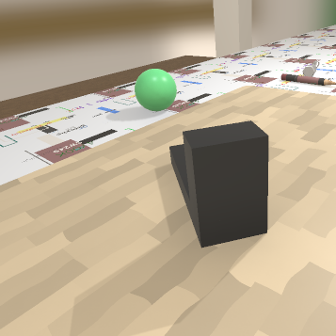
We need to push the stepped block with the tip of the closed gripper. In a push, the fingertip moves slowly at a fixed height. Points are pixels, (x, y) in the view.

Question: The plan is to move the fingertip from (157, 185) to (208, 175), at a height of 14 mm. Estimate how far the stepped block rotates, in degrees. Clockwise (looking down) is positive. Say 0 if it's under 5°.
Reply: 32
